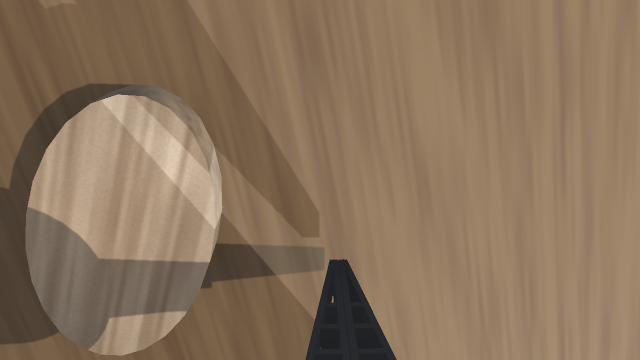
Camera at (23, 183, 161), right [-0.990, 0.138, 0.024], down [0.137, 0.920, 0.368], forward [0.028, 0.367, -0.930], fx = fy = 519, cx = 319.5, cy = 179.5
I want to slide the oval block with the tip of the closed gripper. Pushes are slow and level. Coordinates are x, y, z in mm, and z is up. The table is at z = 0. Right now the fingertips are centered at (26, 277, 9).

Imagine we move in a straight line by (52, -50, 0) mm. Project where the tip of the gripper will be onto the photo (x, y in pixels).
(149, 153)

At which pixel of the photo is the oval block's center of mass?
(127, 228)

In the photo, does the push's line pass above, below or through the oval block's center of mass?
Above it

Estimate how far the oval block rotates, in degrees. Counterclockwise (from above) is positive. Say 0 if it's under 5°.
27

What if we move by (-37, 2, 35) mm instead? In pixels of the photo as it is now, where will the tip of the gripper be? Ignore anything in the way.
(479, 326)
